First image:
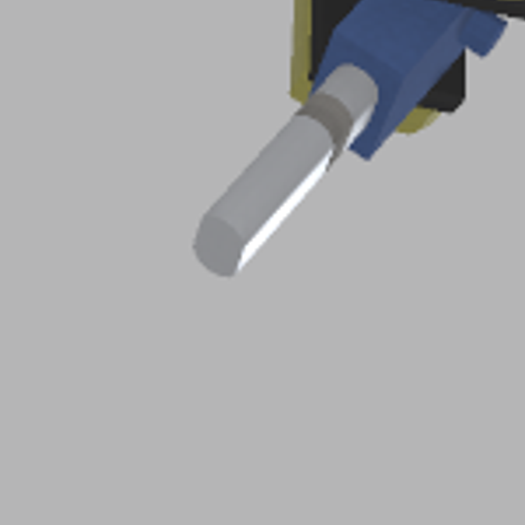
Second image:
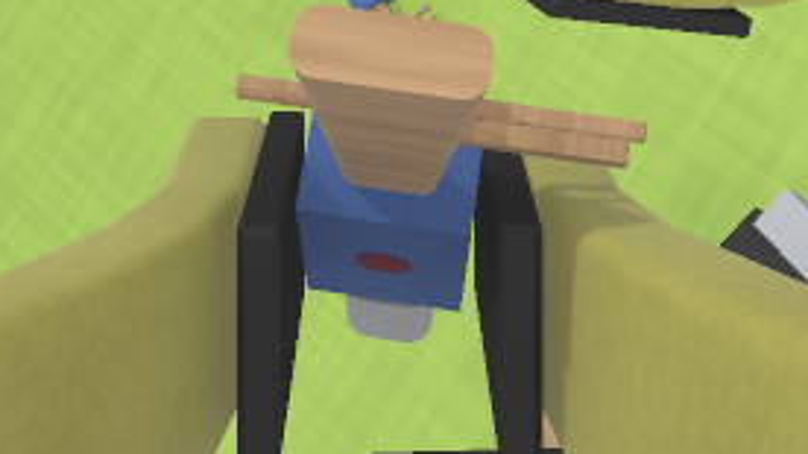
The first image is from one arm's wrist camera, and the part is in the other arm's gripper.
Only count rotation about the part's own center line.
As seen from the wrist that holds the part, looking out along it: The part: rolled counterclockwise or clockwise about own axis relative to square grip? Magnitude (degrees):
Clockwise, 8°
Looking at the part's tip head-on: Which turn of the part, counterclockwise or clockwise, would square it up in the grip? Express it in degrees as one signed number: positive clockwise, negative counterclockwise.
8
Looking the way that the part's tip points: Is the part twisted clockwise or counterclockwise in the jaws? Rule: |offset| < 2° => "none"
Clockwise
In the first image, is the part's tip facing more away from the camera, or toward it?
Toward
